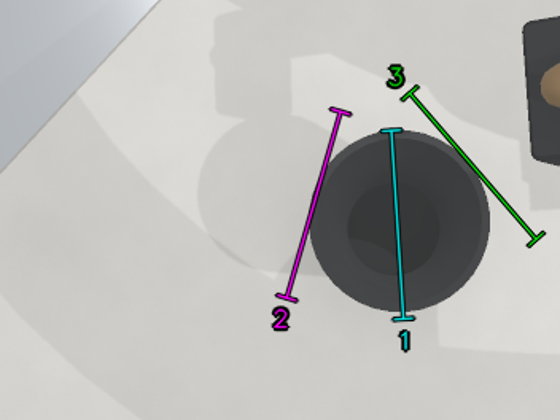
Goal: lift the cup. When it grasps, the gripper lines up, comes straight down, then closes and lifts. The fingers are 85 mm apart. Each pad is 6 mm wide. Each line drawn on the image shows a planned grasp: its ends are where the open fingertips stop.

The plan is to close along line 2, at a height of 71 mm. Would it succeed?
No
